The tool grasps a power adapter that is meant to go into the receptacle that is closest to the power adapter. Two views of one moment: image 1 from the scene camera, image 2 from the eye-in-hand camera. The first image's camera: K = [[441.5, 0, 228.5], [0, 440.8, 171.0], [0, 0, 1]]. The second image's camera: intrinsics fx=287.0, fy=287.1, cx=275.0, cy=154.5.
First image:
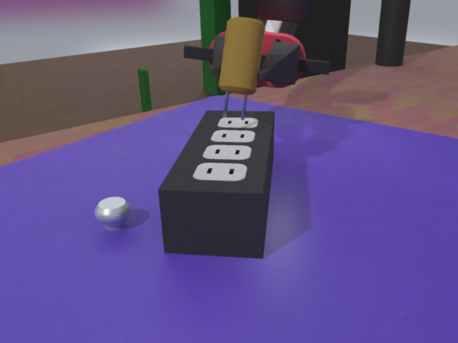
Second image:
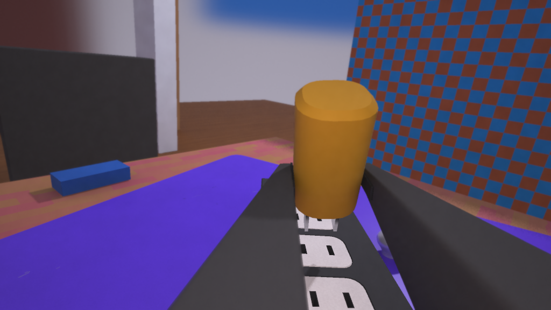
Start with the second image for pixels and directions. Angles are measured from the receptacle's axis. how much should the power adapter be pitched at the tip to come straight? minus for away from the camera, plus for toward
+22°

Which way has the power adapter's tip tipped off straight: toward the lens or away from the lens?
Away from the lens, by 22°.

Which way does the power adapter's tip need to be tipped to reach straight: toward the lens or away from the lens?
Toward the lens, by 22°.
